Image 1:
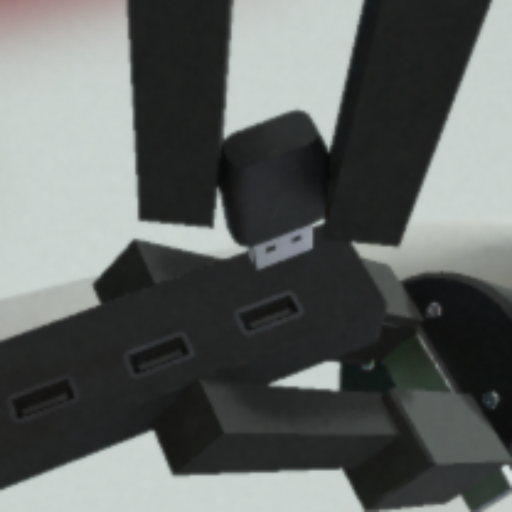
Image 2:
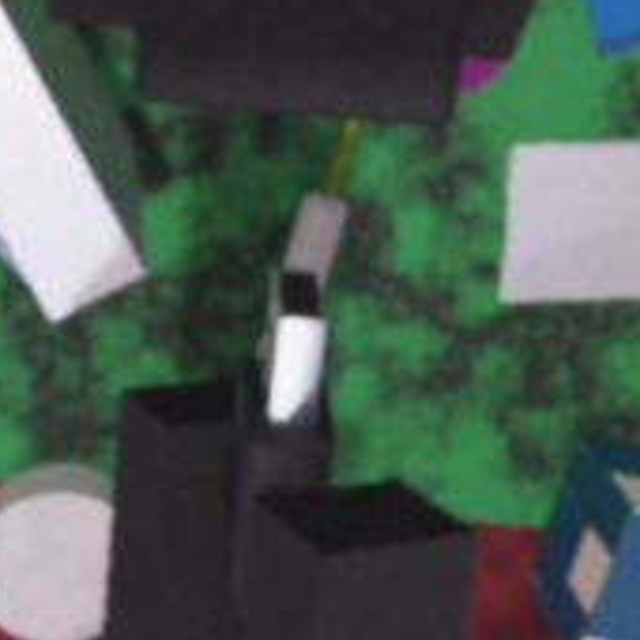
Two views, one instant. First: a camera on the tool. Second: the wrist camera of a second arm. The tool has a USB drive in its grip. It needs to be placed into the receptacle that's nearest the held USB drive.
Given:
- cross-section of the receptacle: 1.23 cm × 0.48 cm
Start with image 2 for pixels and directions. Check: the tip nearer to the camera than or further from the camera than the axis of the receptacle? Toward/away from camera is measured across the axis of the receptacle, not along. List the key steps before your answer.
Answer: Image 2: tip at (299, 292), receptacle at (326, 71)
Image 1: tip at (280, 250), receptacle at (268, 313)
Let g be the gap along the axis, d the offset away from image 2's camera, and s the offset to the right in image 2
s ≈ -0.4 mm
In image 2 it looks 22.2 mm out along the axis: 0.99 g - 0.15 d = 22.2
In image 1 it looks 1.3 mm across the axis (right is positive): -0.84 d + 0.54 s = 1.3
Solving: g = 22.2 mm, d = -1.8 mm
Final answer: Nearer
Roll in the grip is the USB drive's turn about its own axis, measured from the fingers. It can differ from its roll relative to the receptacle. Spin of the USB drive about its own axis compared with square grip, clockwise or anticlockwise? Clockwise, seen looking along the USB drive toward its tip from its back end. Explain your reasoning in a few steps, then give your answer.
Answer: Across its tip, its midline runs from (276, 290) to (321, 294)
Square in the fingers, that would run from (279, 295) to (318, 289)
So it's rolled about 26° anticlockwise
Final answer: Anticlockwise
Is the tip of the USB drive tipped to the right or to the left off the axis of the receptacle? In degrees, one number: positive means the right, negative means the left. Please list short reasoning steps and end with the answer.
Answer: Tip at (299, 292)
20 mm back along its center line: (278, 465)
If it were straight, that would be at (279, 475)
The difference has a component of 2.2 px to the left
At about 9.62 px/mm, that's 2.2 / 9.62 = 0.2 mm
Its back end leans asin(0.2 / 20) = 1° that way, so its tip points to the right
Final answer: 1
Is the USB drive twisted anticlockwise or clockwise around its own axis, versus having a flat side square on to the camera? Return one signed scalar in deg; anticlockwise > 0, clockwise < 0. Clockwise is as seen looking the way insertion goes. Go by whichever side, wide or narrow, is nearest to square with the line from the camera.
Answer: -7
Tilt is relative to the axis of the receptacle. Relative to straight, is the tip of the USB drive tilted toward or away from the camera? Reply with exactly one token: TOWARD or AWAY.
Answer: TOWARD
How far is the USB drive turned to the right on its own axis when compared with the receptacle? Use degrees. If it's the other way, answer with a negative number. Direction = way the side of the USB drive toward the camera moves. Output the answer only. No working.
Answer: 2
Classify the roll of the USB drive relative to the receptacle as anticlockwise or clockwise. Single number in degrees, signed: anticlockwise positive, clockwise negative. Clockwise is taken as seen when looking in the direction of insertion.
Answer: -2
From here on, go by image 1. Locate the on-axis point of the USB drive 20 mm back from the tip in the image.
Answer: (275, 190)
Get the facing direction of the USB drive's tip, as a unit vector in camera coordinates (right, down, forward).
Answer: [0.12, 0.46, 0.88]
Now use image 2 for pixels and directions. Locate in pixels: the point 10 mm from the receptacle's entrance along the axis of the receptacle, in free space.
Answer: (315, 170)
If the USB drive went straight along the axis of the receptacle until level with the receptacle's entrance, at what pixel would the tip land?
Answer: (322, 73)
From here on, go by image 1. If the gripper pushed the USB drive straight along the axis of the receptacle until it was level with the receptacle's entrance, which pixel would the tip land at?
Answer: (275, 308)
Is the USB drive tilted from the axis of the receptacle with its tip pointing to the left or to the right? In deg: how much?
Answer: 5° right
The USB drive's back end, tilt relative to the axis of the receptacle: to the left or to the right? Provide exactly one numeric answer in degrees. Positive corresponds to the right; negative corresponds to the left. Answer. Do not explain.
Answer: -5
